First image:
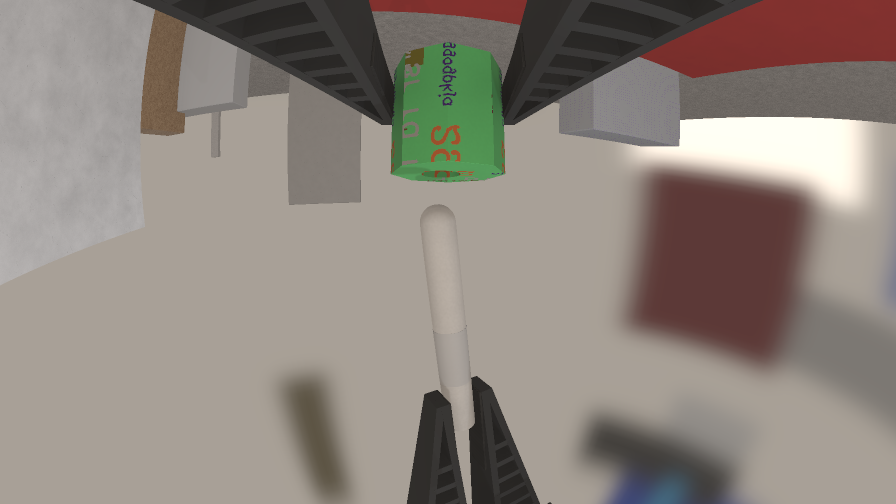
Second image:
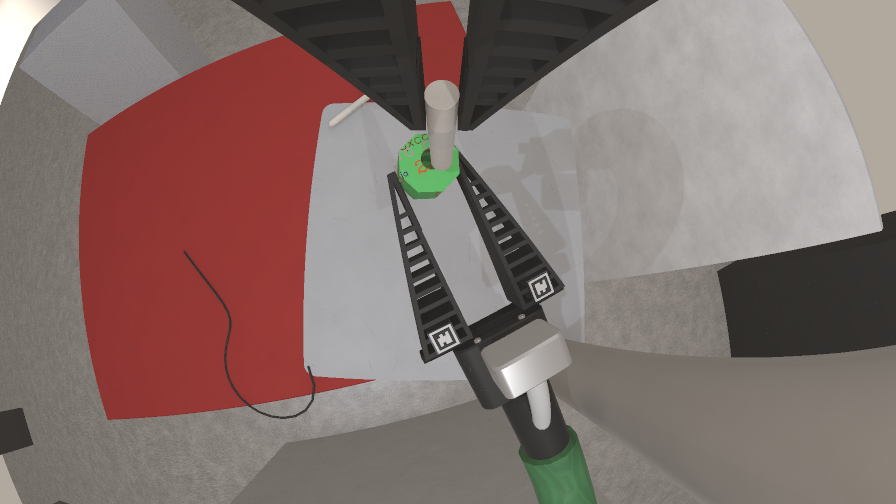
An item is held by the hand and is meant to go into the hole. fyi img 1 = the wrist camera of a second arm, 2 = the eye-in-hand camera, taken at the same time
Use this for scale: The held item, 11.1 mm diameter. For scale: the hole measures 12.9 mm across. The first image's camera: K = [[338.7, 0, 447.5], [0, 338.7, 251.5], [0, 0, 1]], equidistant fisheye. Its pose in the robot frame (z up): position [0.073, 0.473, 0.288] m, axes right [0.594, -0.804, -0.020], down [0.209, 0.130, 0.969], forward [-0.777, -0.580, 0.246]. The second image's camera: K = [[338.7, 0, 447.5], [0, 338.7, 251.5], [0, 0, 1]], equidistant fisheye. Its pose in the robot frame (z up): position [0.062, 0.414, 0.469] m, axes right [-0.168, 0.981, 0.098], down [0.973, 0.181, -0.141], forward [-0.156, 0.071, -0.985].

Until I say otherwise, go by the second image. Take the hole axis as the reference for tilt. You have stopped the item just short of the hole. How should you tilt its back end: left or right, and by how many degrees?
Right, 8°

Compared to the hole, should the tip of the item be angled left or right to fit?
Left.

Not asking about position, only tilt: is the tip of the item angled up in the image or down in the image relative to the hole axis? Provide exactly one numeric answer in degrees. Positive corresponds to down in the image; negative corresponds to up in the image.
+4

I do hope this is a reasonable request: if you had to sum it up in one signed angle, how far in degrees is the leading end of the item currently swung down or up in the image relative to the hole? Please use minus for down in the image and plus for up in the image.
-4°

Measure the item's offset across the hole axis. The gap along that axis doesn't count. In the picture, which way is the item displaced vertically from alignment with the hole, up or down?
Down

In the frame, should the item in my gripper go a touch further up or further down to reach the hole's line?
up

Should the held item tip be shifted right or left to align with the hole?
left

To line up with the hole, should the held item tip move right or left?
left
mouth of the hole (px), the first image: (441, 174)
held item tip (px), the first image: (435, 204)
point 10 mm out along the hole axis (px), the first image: (440, 204)
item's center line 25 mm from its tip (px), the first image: (444, 283)
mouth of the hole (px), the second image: (431, 158)
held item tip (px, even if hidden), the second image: (441, 163)
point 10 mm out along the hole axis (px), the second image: (434, 154)
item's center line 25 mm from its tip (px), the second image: (441, 148)
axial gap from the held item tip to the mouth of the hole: 11 mm
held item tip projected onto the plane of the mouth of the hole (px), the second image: (438, 167)
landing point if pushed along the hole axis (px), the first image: (436, 170)
